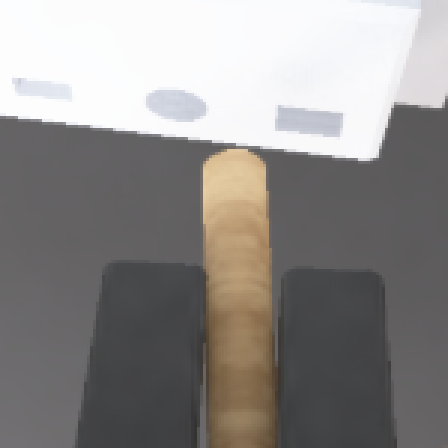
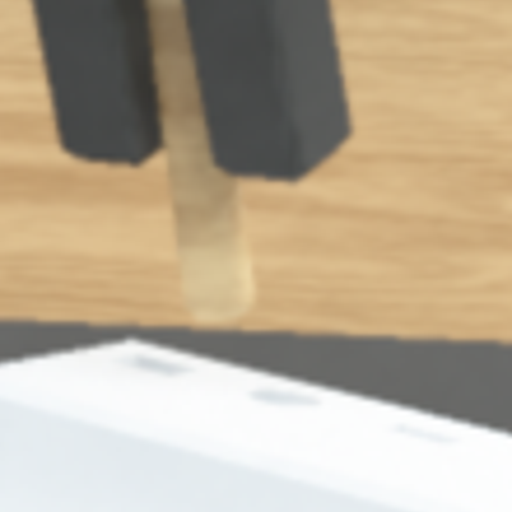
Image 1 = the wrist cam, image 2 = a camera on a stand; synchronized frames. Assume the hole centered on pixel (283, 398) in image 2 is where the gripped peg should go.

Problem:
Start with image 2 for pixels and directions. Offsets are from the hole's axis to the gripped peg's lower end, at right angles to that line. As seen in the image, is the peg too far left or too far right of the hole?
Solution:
Too far left

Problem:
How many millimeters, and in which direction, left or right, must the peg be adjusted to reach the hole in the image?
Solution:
7.2 mm, right

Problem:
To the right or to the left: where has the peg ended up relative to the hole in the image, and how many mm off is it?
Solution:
To the left, 7.2 mm

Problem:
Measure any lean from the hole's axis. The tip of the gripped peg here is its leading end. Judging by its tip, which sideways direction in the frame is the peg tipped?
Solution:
Right

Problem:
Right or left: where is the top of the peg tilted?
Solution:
left

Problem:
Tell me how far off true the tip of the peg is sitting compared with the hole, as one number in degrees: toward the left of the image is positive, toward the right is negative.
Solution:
-11.3°

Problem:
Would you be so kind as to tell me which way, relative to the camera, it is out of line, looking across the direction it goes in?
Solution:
Away from the camera

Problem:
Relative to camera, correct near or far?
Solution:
Near

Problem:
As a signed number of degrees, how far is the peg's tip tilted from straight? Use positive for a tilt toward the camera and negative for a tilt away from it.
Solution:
-2.6°
